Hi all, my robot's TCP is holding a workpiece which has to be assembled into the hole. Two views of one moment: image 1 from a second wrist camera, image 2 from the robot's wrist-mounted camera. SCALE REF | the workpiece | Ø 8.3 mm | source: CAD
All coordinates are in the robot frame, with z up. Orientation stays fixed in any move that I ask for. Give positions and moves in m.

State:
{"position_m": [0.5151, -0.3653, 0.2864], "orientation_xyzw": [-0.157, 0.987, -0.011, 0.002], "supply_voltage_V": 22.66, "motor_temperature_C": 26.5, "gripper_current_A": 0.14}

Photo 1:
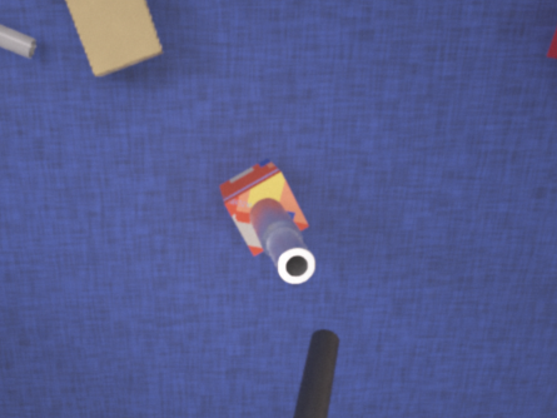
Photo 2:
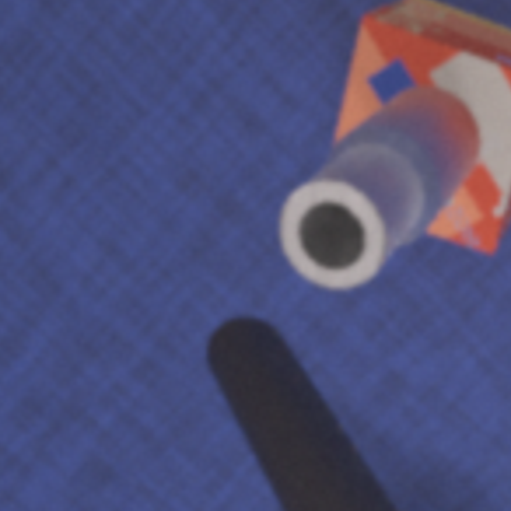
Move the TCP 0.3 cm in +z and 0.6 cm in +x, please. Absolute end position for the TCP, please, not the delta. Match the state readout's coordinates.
[0.5211, -0.3653, 0.2894]
